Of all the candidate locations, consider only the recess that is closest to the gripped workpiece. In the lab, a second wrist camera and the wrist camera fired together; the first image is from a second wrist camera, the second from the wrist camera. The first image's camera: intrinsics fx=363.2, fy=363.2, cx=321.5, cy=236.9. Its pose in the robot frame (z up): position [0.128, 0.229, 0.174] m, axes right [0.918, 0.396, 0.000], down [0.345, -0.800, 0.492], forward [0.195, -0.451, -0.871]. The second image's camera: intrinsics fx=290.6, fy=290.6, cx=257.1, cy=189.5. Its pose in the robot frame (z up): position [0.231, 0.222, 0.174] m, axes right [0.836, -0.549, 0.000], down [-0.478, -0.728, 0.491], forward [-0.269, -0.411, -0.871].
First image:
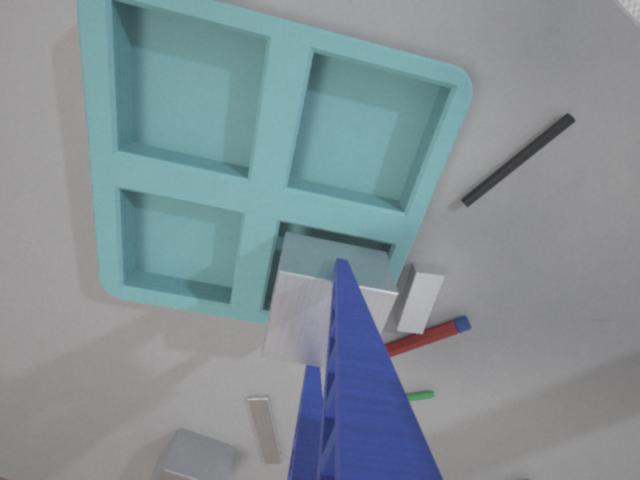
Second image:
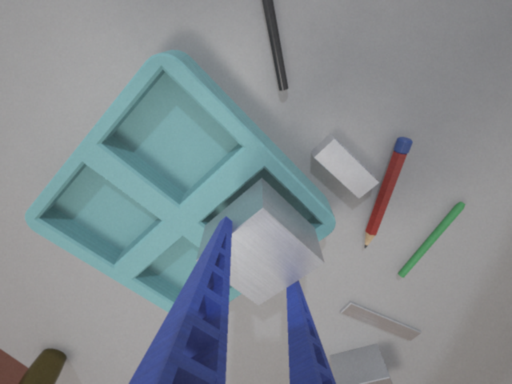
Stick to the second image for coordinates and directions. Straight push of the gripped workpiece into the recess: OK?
Yes. It's lined up and straight, so guide it straight in.
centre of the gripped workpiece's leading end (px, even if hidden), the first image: [324, 282]
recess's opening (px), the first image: [323, 280]
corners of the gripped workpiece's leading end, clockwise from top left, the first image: [286, 232], [384, 252], [357, 325], [270, 309]
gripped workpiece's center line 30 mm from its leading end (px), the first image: [325, 324]
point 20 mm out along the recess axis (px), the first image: [324, 306]
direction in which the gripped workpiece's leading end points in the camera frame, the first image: [0.00, -0.49, 0.87]
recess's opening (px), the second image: [261, 224]
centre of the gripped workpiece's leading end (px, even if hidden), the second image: [260, 226]
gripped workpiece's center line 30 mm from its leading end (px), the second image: [260, 259]
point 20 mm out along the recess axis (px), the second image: [262, 244]
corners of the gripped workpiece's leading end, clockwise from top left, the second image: [206, 225], [261, 178], [313, 227], [258, 265]
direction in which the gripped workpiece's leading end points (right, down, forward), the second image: [0.00, -0.49, 0.87]
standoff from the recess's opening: 3.9 mm
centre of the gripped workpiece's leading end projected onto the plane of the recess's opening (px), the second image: [259, 222]
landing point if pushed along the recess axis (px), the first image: [324, 277]
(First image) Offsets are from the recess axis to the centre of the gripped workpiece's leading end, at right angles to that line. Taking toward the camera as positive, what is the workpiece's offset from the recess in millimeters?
1.8 mm
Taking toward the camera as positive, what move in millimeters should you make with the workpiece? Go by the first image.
-1.8 mm
